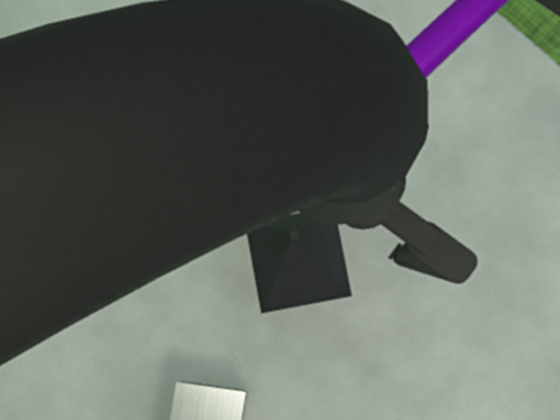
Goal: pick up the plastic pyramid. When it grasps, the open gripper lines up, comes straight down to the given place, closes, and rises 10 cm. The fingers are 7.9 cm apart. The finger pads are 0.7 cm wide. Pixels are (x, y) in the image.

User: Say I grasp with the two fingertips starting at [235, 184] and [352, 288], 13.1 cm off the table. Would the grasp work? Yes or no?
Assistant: Yes
